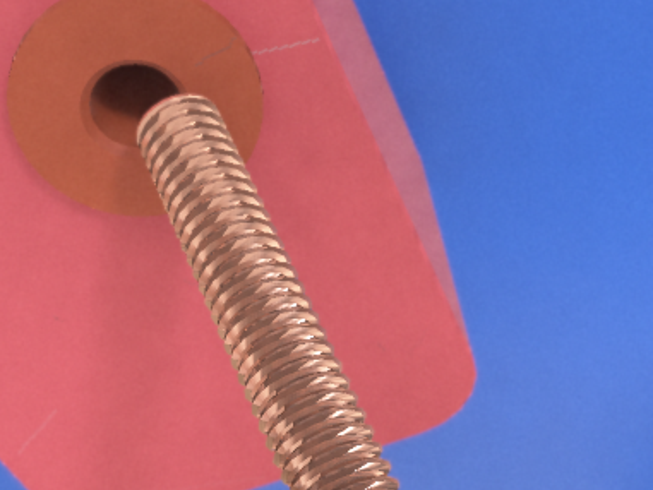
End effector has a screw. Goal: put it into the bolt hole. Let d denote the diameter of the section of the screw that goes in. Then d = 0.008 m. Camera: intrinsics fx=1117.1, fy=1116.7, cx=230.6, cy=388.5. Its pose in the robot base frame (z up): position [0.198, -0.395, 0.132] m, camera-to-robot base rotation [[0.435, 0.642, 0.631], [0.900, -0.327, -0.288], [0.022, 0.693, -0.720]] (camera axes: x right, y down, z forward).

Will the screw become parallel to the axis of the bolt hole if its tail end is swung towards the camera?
Yes
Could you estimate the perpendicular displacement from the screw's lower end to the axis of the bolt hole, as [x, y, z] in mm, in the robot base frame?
[-1.6, -3.3, 0.0]
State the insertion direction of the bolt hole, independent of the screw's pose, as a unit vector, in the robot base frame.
[0.00, 0.00, -1.00]
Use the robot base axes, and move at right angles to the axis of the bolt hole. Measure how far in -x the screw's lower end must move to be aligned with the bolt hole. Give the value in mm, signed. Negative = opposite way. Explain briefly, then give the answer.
Move right ≈ -3.7 mm, along [0.52, 0.86, 0.00]
Move away from the camera ≈ 0.4 mm, along [0.86, -0.52, 0.00]
x: -3.7 × 0.52 + 0.4 × 0.86 = -1.6 mm
=> +1.6
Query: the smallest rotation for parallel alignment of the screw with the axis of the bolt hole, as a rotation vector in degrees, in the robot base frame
[10, -23, 0]
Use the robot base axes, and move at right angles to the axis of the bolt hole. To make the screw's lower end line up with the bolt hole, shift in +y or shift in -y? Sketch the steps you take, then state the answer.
Move right ≈ -3.7 mm, along [0.52, 0.86, 0.00]
Move away from the camera ≈ 0.4 mm, along [0.86, -0.52, 0.00]
y: -3.7 × 0.86 + 0.4 × -0.52 = -3.4 mm
=> -y
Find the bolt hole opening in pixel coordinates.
[135, 111]
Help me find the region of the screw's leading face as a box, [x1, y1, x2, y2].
[135, 91, 216, 154]
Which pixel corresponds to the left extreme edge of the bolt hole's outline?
[88, 107]
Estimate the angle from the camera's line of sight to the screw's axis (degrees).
50
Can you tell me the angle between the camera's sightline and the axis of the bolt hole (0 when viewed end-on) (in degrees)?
30
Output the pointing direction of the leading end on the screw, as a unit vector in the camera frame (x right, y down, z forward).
[-0.35, -0.82, 0.45]
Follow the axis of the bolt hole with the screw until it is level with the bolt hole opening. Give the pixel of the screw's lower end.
[176, 110]
